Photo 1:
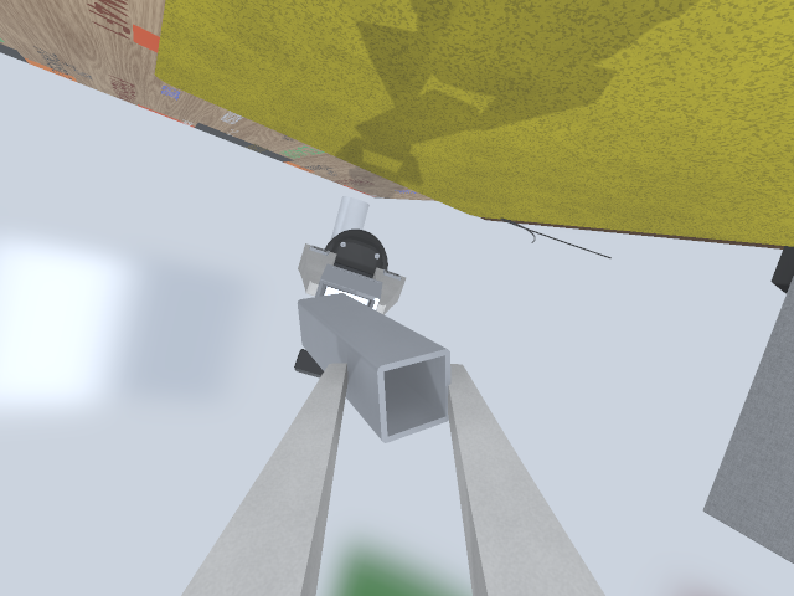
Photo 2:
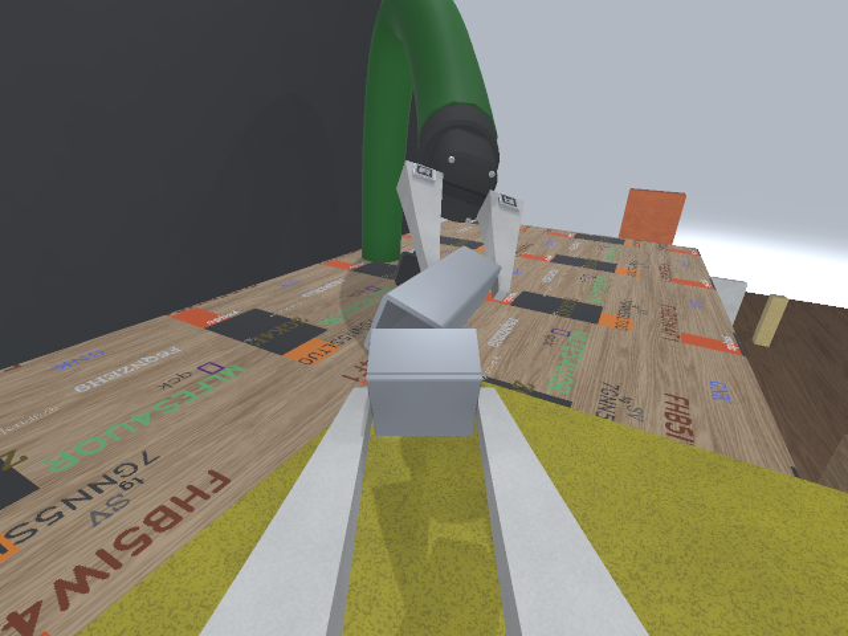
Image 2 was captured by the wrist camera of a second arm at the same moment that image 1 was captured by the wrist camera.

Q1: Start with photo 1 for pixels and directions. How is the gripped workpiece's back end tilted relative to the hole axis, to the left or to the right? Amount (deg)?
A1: right, 22°
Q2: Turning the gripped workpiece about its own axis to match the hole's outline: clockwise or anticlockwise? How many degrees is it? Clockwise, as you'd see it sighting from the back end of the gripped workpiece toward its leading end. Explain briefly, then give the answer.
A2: Across its leading end, its midline runs from [299, 324] to [347, 315]
Matched to the hole, that would run from [300, 316] to [346, 323]
So it's rolled about 19° anticlockwise
=> clockwise, 19°
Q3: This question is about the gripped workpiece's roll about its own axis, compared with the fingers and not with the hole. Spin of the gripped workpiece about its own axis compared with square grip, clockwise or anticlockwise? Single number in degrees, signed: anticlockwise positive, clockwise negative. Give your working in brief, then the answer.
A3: Across its leading end, its midline runs from [299, 324] to [347, 315]
Square in the fingers, that would run from [299, 322] to [347, 316]
So it's rolled about 4° anticlockwise
=> 4
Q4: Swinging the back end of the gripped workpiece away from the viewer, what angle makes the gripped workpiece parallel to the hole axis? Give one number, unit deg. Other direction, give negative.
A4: 25
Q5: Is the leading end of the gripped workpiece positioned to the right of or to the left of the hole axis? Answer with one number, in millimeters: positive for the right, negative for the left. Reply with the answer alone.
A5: -9.6
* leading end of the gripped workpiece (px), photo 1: [324, 319]
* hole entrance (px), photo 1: [341, 314]
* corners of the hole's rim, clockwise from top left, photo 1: [325, 287], [371, 302], [357, 339], [313, 325]
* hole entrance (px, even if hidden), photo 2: [424, 359]
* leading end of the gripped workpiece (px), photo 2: [401, 337]
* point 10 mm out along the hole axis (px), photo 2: [424, 341]
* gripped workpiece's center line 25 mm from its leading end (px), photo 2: [423, 318]
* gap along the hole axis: 12.1 mm
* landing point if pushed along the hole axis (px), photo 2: [400, 360]
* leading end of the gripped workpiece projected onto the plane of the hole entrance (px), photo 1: [327, 309]
